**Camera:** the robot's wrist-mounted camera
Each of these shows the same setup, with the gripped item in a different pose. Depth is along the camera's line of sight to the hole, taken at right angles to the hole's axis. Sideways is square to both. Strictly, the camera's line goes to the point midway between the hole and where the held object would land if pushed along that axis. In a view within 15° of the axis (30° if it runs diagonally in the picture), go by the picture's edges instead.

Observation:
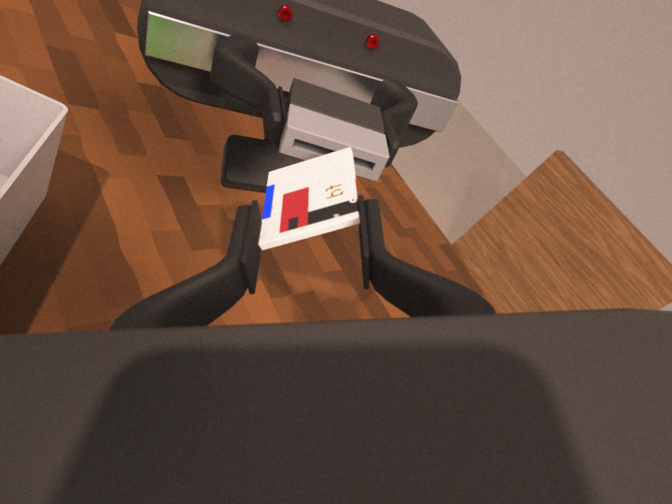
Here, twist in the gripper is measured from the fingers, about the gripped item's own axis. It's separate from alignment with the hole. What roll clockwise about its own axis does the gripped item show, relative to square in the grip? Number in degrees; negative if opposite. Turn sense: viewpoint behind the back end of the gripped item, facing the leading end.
-15

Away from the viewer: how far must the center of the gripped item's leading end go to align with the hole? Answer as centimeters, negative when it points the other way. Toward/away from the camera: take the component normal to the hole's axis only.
0.2

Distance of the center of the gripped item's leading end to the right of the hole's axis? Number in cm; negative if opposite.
-0.7

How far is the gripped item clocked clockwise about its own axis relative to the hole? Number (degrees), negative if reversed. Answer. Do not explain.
-38
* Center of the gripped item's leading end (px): (310, 162)
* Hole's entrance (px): (334, 155)
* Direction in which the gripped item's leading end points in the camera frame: [-0.03, -0.65, 0.76]

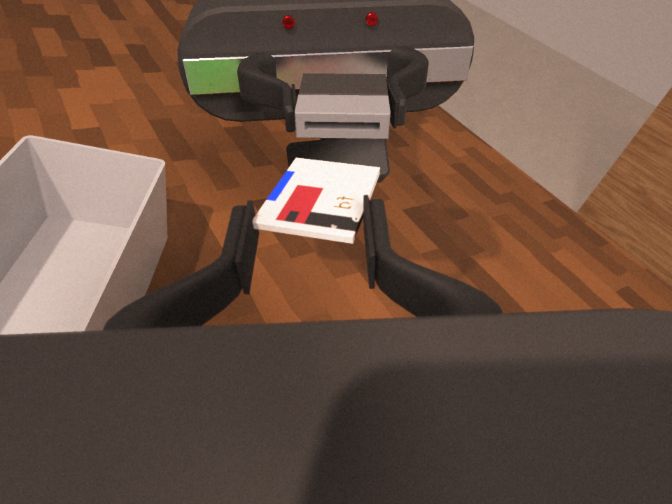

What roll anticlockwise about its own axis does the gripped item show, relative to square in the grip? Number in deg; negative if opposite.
-2

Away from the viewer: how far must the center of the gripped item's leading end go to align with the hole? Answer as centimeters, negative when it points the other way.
0.4

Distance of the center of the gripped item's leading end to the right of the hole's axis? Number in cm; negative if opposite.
-0.1

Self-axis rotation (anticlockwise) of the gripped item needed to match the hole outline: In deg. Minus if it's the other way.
-1
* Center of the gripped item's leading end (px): (337, 165)
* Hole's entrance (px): (342, 126)
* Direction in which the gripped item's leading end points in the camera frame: [0.26, -0.62, 0.75]

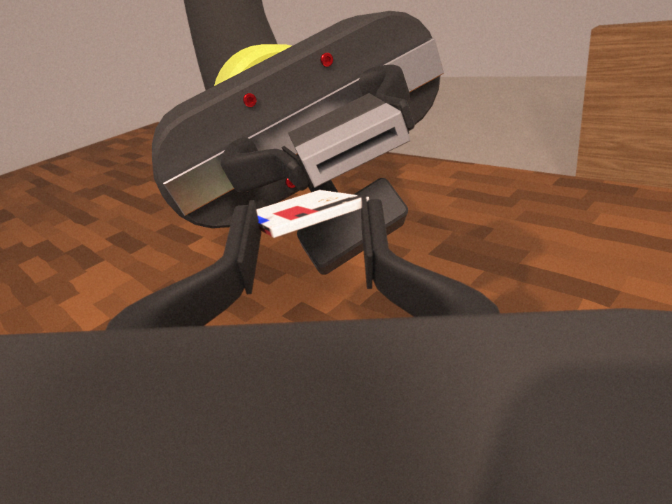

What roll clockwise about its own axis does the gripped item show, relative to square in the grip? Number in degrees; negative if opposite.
-12

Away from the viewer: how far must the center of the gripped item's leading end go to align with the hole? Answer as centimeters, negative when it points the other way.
-0.2

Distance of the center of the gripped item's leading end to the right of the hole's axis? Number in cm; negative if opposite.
-2.6

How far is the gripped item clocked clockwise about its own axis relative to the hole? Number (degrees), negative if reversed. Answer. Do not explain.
13
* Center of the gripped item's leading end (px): (282, 205)
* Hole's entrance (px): (357, 150)
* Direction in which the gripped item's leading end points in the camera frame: [-0.39, -0.17, 0.90]

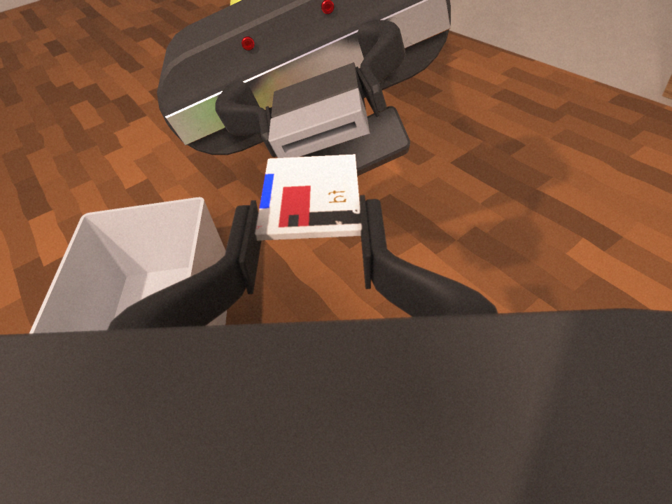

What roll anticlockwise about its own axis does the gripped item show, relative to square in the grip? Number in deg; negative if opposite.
0

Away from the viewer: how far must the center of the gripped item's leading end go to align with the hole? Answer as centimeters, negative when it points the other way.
0.7

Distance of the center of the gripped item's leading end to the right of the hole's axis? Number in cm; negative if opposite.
-0.2

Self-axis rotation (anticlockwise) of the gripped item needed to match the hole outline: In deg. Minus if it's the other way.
17
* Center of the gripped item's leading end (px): (311, 159)
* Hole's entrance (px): (319, 137)
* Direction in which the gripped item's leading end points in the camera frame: [-0.02, -0.68, 0.73]

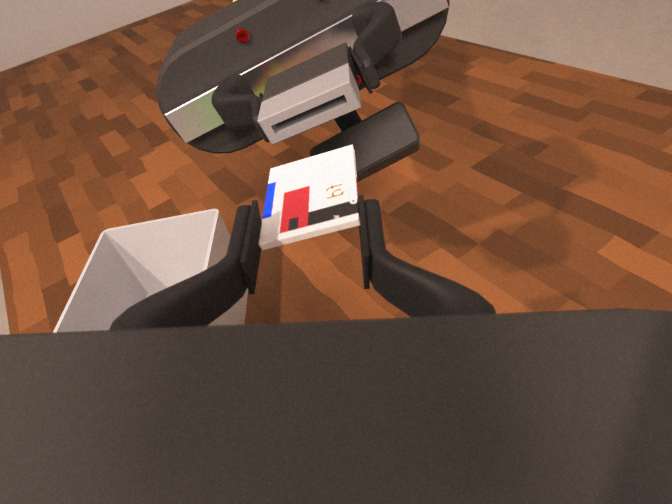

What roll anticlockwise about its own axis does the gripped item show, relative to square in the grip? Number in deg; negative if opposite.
15

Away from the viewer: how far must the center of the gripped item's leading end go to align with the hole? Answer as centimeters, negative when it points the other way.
-0.2

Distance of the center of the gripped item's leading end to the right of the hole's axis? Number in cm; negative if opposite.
0.2

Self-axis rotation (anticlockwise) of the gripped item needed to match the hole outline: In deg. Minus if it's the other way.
6
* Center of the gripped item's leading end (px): (312, 159)
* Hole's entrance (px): (308, 114)
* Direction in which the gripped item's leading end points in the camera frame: [-0.02, -0.68, 0.73]

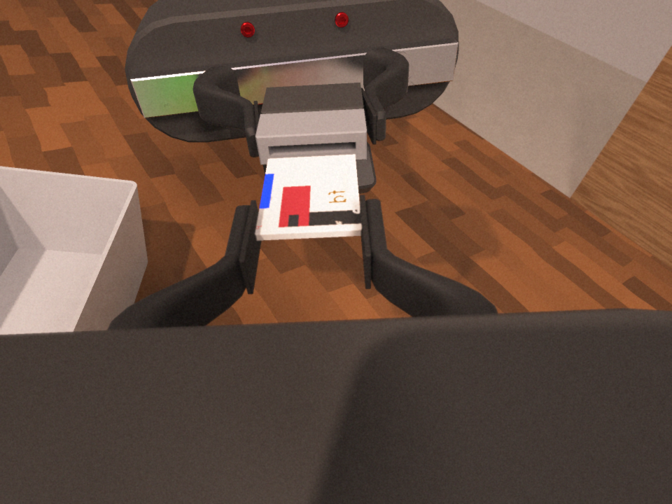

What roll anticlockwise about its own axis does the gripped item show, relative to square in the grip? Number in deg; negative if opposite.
0

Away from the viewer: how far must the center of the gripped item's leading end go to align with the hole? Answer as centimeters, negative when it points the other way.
0.0

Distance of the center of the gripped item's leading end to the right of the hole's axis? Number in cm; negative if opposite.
0.0

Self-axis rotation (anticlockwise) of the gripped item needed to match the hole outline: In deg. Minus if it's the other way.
0
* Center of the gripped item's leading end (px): (311, 159)
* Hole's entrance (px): (312, 148)
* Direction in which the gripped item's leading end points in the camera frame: [-0.02, -0.68, 0.73]

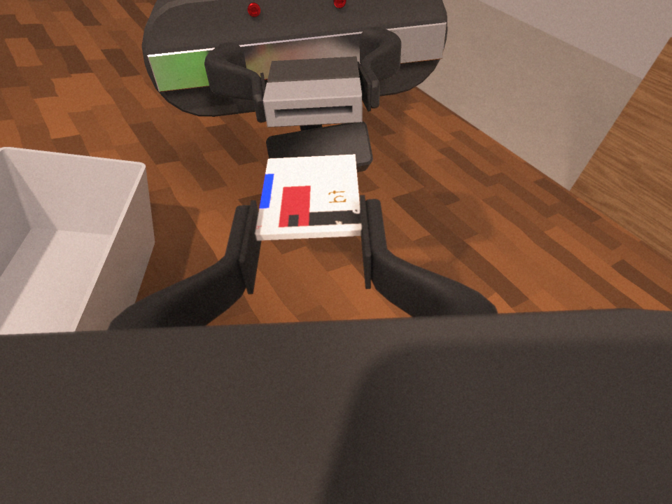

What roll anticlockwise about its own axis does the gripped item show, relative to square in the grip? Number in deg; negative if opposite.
0

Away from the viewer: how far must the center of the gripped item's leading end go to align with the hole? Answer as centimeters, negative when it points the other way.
0.0

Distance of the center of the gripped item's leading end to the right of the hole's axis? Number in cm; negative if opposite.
0.0

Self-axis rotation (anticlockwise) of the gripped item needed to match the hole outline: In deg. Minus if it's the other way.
0
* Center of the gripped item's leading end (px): (311, 159)
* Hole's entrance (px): (313, 112)
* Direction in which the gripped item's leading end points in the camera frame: [-0.02, -0.68, 0.73]

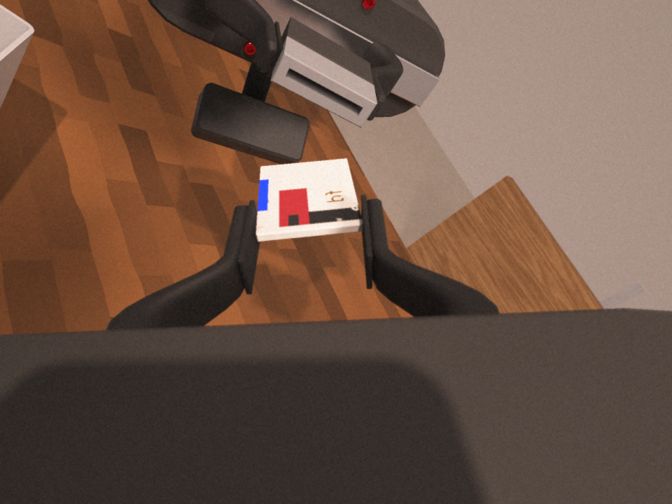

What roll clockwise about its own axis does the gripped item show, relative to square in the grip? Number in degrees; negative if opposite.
0

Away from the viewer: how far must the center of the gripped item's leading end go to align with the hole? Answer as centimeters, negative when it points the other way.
-1.1

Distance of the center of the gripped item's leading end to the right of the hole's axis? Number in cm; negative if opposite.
-0.5

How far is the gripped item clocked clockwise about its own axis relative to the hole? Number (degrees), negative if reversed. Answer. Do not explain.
-32
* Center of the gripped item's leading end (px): (304, 165)
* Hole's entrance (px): (325, 92)
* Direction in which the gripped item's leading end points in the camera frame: [-0.10, -0.62, 0.78]
